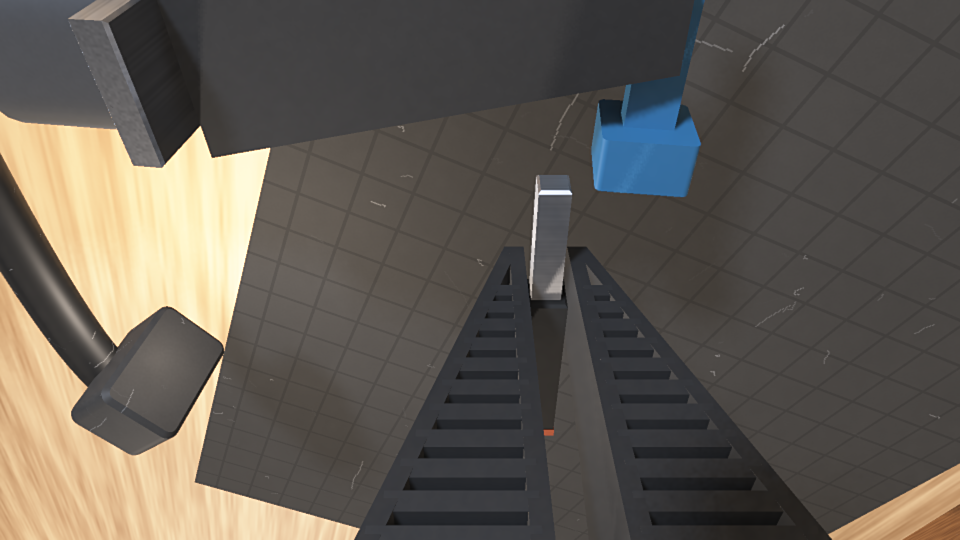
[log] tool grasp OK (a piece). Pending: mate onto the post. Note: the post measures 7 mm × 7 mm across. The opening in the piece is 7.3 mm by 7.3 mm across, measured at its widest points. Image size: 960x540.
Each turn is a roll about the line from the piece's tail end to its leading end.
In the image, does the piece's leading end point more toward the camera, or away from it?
Away
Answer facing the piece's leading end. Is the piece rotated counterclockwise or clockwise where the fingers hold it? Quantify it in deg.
4° clockwise
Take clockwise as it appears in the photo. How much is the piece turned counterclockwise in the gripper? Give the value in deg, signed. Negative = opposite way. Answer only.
4
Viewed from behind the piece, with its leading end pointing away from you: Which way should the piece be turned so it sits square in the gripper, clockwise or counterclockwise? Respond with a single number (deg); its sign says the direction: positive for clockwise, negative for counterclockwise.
4
